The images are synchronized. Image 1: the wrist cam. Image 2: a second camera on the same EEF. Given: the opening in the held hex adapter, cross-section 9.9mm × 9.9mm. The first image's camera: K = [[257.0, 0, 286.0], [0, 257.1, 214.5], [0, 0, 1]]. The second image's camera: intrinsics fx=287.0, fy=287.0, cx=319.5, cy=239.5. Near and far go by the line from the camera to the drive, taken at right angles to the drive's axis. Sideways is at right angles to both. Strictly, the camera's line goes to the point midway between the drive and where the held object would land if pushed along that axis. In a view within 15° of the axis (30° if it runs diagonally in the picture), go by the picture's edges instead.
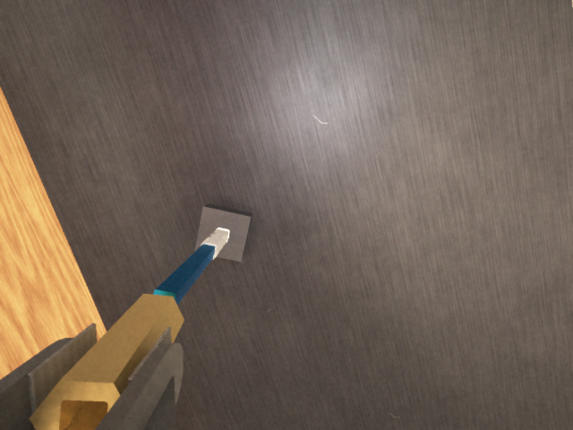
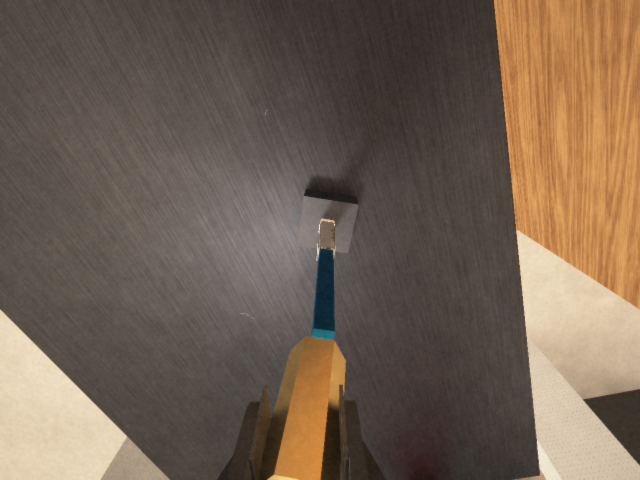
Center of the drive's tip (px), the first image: (163, 301)
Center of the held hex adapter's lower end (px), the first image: (156, 317)
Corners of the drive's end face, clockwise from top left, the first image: (154, 289), (175, 293), (172, 312), (151, 308)
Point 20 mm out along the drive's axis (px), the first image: (140, 327)
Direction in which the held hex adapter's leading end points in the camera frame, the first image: [-0.13, -0.13, 0.98]
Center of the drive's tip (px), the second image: (322, 338)
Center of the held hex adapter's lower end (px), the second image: (317, 355)
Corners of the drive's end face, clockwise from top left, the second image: (313, 328), (335, 331), (331, 347), (310, 344)
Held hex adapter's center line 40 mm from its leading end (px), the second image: (299, 472)
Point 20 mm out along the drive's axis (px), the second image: (321, 377)
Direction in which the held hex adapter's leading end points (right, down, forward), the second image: [0.12, -0.44, 0.89]
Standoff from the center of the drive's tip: 10.8 mm
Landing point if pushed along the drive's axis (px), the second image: (318, 335)
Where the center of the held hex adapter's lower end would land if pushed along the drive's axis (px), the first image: (167, 304)
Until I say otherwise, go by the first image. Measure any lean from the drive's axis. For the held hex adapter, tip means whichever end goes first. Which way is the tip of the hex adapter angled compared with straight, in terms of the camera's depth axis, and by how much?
Away from the camera, 4°
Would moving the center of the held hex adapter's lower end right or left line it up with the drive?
Left
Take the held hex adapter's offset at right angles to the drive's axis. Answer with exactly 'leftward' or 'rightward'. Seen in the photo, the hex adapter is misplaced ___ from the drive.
rightward
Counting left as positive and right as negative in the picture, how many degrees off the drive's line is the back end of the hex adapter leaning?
-3°
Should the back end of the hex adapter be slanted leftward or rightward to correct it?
It should be slanted leftward.
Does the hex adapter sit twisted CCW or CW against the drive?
It sits twisted 3° CCW.
